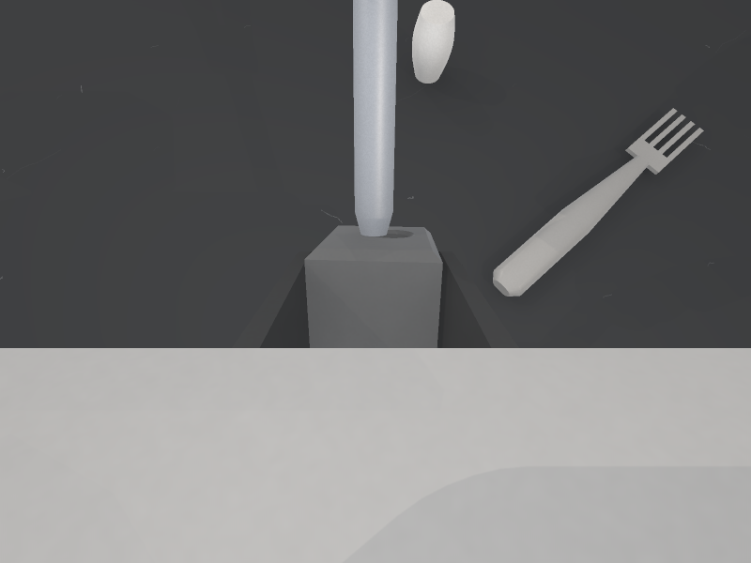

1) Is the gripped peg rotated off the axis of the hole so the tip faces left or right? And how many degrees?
0°
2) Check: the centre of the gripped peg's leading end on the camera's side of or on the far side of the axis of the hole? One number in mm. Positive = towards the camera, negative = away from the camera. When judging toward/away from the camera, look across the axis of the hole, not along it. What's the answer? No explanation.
1.7
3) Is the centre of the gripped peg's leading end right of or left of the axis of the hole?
Left
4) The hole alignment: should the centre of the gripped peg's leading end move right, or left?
Right
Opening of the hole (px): (391, 233)
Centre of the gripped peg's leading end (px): (373, 234)
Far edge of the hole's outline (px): (391, 230)
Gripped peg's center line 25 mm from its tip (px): (374, 136)
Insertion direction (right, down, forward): [-0.01, 0.95, 0.31]
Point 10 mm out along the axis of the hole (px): (392, 197)
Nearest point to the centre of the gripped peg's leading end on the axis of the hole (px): (391, 233)
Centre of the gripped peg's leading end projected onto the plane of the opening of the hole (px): (373, 234)
